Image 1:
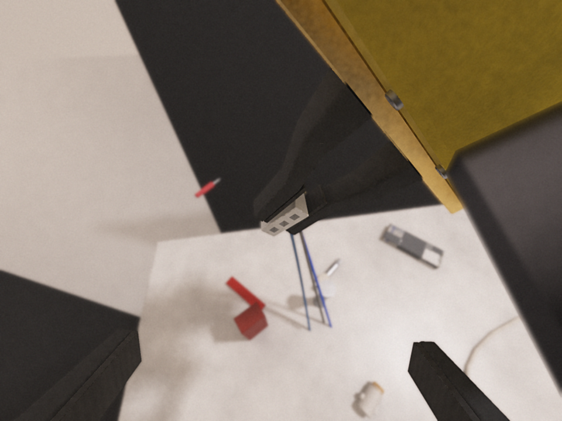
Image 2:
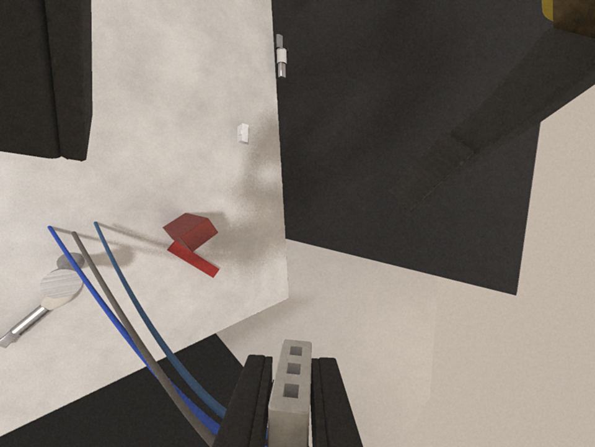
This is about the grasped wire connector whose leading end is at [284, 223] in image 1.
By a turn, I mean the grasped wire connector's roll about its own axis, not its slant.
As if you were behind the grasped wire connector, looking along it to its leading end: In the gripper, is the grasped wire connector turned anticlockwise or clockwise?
anticlockwise

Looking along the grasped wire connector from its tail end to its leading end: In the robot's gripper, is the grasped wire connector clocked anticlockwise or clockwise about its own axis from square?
anticlockwise
